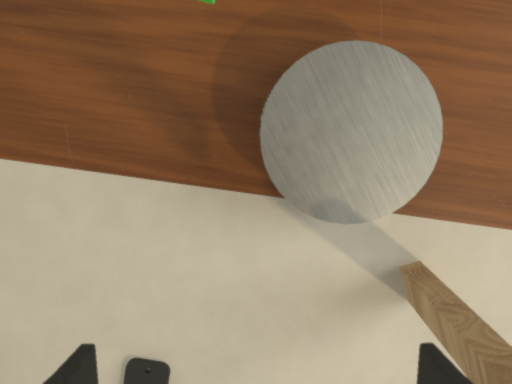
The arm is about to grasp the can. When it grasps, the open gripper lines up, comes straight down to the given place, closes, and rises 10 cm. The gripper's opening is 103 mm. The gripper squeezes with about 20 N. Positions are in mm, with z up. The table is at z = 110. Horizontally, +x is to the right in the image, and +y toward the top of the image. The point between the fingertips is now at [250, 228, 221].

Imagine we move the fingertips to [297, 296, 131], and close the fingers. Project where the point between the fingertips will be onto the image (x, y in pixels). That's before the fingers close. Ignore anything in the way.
[351, 136]

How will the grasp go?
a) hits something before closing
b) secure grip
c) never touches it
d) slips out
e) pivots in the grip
b

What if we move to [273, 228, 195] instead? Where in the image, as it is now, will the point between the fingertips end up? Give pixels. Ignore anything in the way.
[319, 328]

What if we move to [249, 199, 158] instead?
[256, 344]
